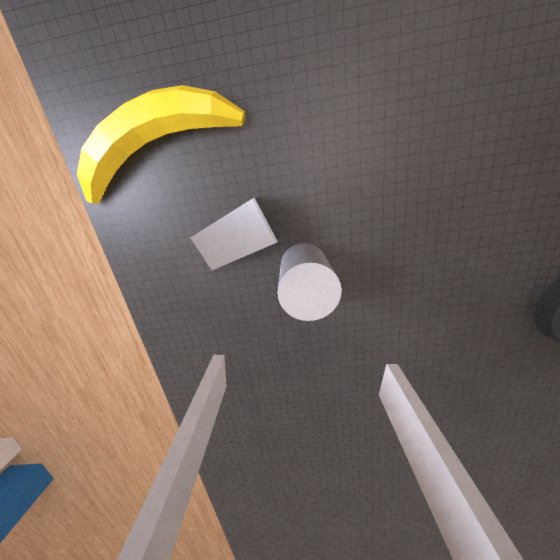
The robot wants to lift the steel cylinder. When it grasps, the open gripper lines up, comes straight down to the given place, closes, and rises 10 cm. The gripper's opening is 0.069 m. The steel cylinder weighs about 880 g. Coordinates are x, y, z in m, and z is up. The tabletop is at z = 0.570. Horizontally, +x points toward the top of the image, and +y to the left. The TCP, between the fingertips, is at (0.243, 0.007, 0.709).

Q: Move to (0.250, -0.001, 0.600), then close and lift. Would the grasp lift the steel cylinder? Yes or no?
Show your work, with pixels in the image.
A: Open fingertips: (266, 274) and (344, 278)
Their height above the table: 0.030 m
Way in: clear.
The fingers overlap it by 0.038 m from their tips.
Width at the pads: 0.045 m
Once gripped, the pads press on it head-on.
Weight: about 880 g
Center of mass: (305, 277), 0.001 m horizontally from the middle of where it's gripped
The pads can hold that.
Answer: Yes

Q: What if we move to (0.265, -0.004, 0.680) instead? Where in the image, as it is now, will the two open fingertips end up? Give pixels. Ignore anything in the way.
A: (258, 298) and (389, 304)

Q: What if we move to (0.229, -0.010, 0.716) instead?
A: (263, 408) and (422, 417)

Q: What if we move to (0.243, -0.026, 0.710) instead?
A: (301, 373) and (462, 382)

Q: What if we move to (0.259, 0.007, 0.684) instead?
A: (235, 310) and (368, 316)
